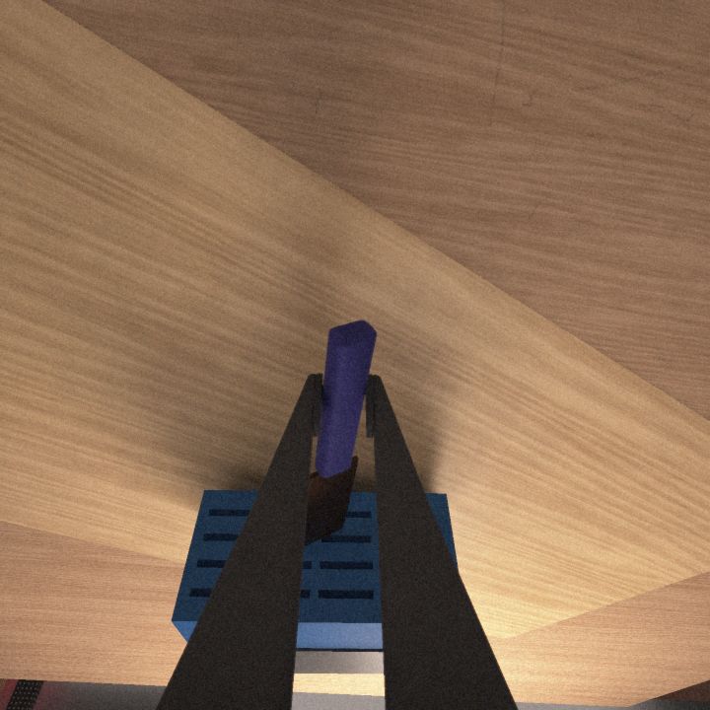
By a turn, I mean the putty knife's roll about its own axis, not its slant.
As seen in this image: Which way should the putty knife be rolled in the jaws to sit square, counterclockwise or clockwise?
clockwise

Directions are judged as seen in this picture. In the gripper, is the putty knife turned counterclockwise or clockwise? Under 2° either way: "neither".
counterclockwise

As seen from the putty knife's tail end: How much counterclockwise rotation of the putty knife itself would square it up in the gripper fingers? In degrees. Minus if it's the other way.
-29.4

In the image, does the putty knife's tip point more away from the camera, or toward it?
away

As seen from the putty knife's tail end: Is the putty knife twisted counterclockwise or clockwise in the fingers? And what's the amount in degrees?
counterclockwise, 29.4°
